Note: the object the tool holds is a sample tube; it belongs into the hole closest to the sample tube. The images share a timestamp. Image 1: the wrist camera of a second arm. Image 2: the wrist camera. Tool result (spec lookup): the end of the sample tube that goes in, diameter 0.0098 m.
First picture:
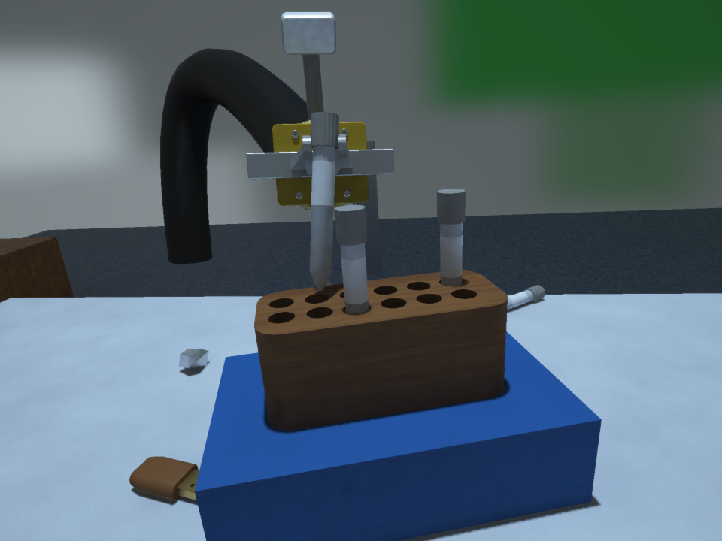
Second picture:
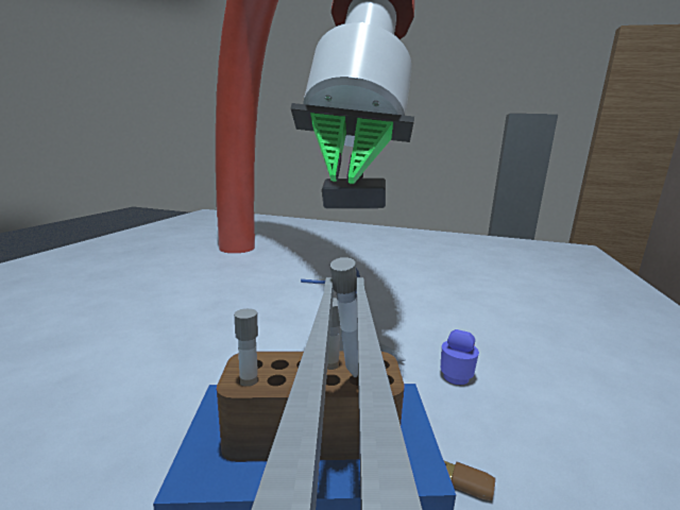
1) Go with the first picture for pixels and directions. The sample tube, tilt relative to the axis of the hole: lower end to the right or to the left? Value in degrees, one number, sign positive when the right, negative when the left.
-7
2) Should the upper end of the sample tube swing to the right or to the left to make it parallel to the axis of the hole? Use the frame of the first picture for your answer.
left
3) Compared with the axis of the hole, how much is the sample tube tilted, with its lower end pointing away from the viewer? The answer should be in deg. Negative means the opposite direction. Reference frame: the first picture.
-13
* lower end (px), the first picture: (320, 290)
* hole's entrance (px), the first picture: (316, 298)
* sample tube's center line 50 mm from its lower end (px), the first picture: (323, 177)
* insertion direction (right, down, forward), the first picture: [0.07, 0.94, 0.32]
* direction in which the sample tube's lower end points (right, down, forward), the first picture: [-0.04, 0.99, 0.10]
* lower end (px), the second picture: (355, 375)
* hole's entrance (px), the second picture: (358, 379)
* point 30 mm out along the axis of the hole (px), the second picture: (360, 334)
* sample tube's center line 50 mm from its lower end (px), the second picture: (347, 307)
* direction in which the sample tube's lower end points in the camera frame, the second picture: [0.08, 0.86, 0.50]
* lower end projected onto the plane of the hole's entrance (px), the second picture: (355, 380)
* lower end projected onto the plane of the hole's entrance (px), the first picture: (320, 297)
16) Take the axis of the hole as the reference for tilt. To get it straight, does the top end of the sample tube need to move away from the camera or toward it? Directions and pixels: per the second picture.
Away
